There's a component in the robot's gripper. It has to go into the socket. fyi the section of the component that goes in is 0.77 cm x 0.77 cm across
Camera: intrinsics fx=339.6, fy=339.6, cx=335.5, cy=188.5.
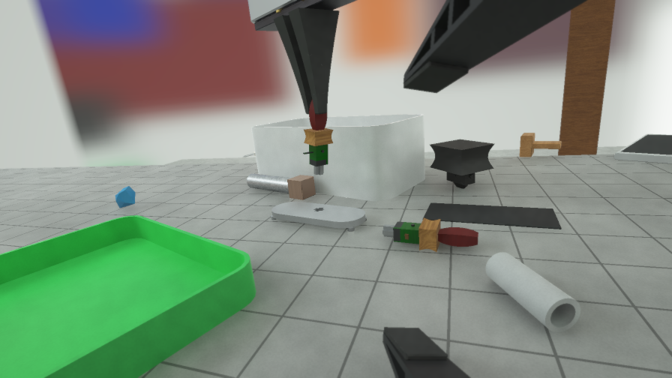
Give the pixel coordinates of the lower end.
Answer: x=318, y=173
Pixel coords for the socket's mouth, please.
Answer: x=319, y=209
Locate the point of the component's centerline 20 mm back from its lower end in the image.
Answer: x=318, y=149
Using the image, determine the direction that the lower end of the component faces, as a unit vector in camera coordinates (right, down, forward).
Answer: [-0.01, 0.94, 0.33]
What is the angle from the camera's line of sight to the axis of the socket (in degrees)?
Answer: 71
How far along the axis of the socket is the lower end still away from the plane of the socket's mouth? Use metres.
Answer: 0.0303 m
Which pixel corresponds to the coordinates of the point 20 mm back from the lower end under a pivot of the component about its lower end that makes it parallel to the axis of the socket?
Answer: x=316, y=149
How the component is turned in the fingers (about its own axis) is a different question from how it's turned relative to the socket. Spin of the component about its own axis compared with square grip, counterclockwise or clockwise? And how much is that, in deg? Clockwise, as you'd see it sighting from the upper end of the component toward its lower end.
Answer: Unclear from this view: somewhere between 12° clockwise and 38° counterclockwise. I'd look again from closer, or from another side.
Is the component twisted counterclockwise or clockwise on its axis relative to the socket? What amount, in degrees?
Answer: Unclear from this view: probably between 46° clockwise and 4° counterclockwise. A closer look or another angle would help.
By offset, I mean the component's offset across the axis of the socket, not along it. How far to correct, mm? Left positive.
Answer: 3.1 mm
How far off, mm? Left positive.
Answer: -3.1 mm
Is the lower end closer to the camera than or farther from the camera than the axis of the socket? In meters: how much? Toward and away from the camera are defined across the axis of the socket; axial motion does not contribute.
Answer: Hard to tell from this view: somewhere between 0.0060 m closer and 0.0060 m farther. A closer look or another angle would help.
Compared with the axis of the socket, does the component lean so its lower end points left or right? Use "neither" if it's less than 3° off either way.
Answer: Left
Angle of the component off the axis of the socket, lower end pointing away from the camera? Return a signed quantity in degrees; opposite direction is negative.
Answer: 4
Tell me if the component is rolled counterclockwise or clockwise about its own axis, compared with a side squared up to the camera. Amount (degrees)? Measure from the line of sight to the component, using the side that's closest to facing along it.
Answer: Hard to tell from this view: probably between 13° counterclockwise and 63° counterclockwise. I'd look again from closer, or from another side.
